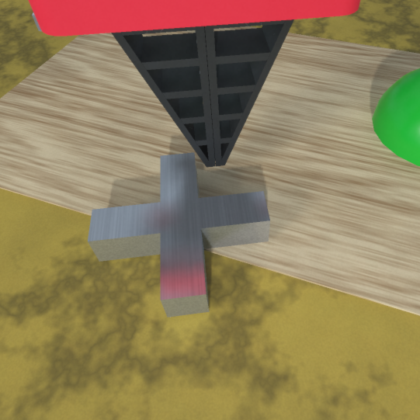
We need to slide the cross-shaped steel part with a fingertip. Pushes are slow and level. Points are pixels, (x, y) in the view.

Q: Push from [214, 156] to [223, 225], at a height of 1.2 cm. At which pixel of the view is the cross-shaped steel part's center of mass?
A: [182, 225]

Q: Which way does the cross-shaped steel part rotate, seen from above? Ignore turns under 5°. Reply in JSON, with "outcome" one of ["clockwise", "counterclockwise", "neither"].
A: {"outcome": "clockwise"}
